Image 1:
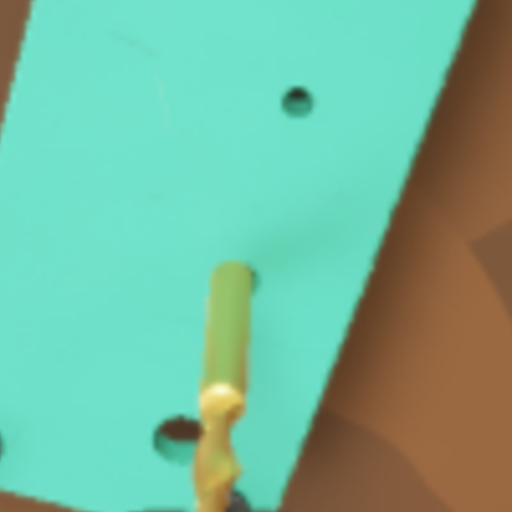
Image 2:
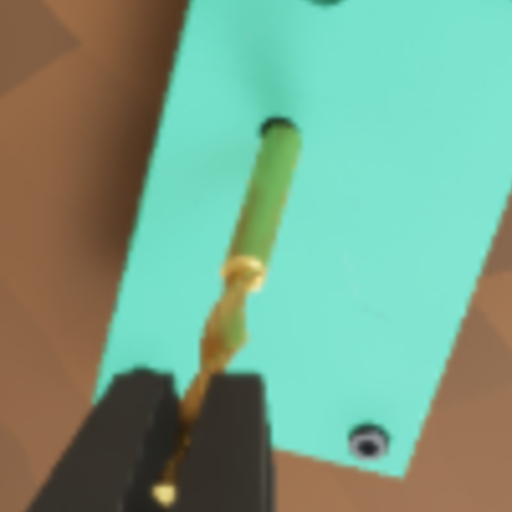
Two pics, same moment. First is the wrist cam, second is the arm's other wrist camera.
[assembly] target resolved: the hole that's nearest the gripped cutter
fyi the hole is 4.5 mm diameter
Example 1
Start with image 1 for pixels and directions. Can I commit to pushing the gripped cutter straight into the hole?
No. Move the gripped cutter 1 mm to the far side. Then push it straight in.
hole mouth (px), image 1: (236, 281)
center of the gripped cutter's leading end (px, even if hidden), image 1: (231, 277)
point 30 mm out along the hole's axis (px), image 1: (227, 447)
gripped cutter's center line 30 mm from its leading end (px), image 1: (219, 448)
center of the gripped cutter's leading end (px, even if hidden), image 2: (283, 139)
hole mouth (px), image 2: (278, 133)
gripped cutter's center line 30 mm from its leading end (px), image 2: (230, 317)
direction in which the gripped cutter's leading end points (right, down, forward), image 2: [0.00, -0.49, 0.87]
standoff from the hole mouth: 0 mm
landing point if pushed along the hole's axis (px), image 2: (283, 138)
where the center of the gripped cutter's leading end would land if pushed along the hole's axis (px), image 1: (231, 276)
